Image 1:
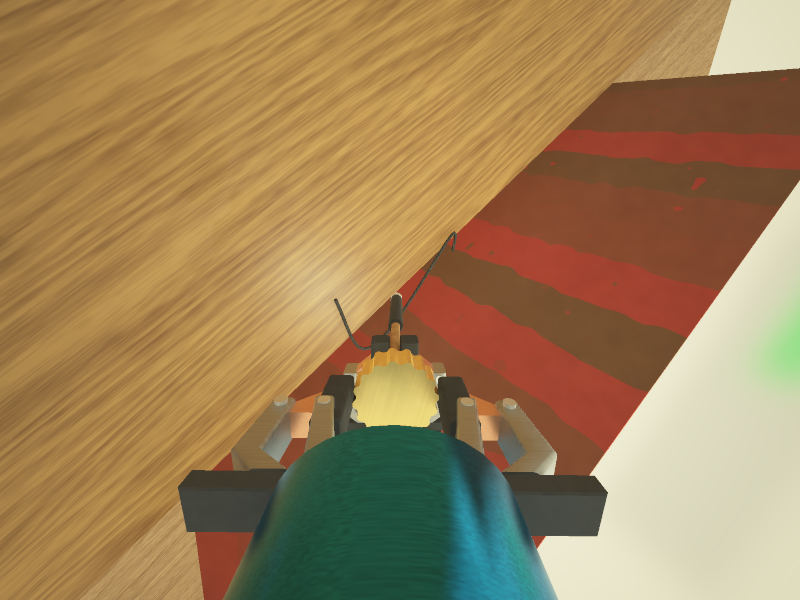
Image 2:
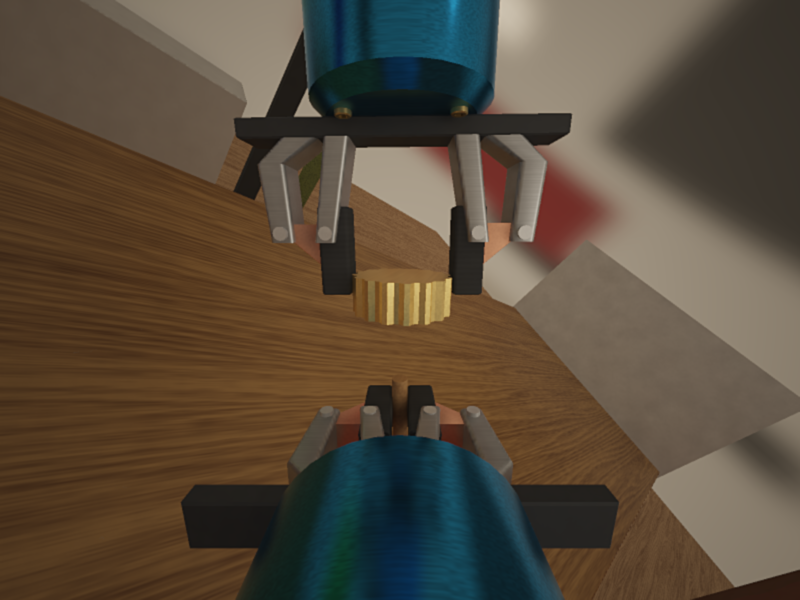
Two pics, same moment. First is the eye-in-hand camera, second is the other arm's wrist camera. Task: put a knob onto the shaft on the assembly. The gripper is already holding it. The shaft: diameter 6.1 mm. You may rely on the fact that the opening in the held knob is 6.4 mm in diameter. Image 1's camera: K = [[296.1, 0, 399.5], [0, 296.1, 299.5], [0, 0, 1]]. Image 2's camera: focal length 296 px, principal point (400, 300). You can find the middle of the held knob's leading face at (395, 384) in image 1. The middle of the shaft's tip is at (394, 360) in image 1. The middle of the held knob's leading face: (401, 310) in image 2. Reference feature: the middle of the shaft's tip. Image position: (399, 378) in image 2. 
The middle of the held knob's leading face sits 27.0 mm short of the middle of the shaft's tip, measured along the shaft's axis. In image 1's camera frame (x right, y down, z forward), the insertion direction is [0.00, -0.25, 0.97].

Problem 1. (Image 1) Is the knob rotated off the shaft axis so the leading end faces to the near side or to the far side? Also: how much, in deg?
0 deg

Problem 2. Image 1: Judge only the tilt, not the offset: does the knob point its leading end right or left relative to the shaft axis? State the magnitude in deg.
left, 1 deg

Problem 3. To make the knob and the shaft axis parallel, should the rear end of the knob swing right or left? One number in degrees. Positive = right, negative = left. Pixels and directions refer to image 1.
-1

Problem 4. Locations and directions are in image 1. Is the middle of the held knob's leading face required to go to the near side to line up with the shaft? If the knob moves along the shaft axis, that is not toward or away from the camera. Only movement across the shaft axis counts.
no

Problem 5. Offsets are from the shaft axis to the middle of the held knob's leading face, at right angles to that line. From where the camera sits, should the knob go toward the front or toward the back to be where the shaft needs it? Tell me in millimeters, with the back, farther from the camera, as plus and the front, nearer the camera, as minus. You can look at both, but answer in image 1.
+1.3 mm
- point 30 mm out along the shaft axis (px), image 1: (393, 390)
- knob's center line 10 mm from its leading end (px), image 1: (395, 396)
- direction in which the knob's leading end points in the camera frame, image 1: [-0.03, -0.24, 0.97]
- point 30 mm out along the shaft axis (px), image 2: (399, 303)
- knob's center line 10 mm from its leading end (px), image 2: (402, 284)
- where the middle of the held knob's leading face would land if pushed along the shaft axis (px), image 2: (401, 376)
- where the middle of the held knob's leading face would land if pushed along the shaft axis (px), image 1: (396, 358)
